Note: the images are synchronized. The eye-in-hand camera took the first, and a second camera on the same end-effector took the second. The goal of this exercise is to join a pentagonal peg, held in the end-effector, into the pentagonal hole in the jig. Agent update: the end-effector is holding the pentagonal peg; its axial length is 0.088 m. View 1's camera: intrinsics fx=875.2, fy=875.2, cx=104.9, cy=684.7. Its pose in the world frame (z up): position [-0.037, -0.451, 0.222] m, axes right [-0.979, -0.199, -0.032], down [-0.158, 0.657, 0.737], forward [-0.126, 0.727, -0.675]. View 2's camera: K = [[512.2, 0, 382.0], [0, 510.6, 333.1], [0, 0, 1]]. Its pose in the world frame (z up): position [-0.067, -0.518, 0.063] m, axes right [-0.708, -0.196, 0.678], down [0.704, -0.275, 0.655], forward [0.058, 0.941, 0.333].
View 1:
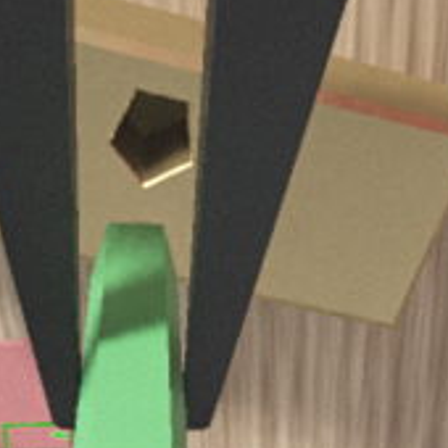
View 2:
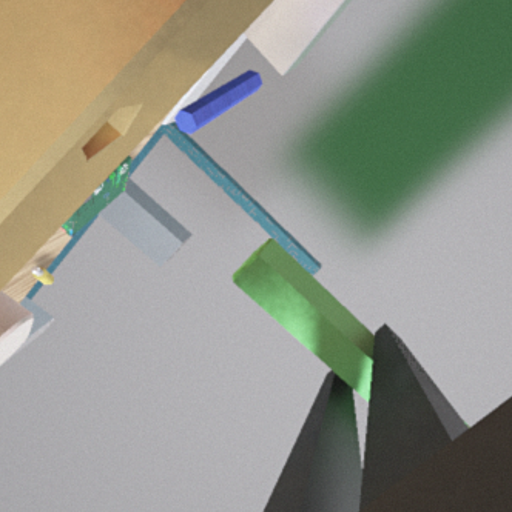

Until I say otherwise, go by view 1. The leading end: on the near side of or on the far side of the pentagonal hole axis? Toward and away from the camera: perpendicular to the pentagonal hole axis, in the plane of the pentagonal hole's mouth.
Far side
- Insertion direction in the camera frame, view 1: [0.03, -0.74, 0.68]
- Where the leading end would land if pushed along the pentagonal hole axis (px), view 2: (119, 140)
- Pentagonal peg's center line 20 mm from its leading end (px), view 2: (309, 315)
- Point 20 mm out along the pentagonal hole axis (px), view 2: (191, 206)
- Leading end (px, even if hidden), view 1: (134, 261)
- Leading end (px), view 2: (248, 259)
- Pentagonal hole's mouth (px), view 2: (111, 132)
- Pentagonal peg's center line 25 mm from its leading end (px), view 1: (133, 329)
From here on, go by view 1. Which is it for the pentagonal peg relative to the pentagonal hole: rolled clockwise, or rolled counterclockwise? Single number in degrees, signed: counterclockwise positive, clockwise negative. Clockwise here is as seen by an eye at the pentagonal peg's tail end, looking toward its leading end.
12
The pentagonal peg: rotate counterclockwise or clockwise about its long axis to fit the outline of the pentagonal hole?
Clockwise
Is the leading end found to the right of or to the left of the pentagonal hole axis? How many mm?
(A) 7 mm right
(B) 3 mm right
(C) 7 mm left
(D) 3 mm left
D
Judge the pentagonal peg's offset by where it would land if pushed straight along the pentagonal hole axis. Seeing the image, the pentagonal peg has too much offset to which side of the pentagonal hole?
The left
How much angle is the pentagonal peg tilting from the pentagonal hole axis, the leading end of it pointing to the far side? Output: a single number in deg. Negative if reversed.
0
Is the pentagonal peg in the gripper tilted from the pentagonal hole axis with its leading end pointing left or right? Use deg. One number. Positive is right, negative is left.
0
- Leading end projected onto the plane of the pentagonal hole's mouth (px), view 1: (136, 184)
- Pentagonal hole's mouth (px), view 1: (153, 137)
